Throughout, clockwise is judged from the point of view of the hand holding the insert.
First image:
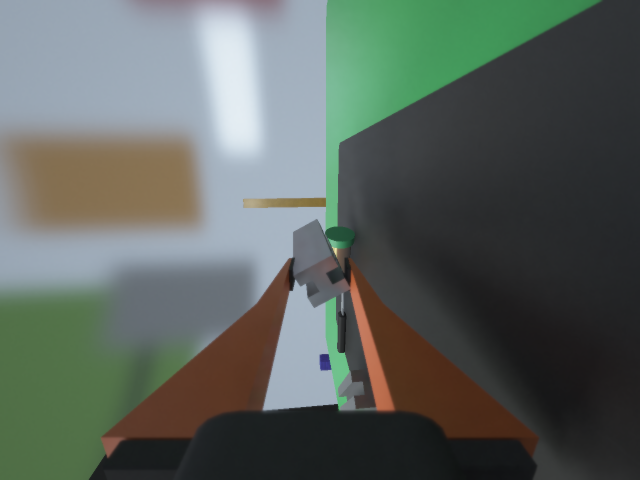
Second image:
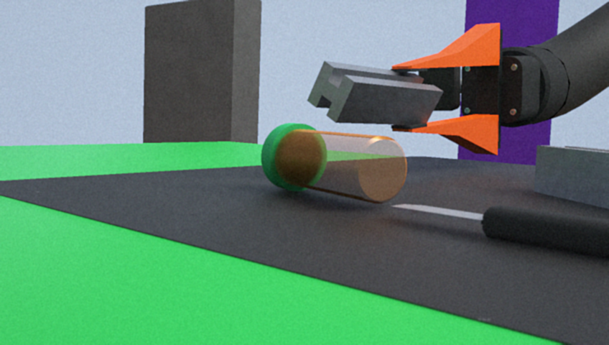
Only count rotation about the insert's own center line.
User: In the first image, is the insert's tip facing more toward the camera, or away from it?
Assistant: Away

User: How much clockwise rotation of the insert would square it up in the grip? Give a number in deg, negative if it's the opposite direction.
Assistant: 28
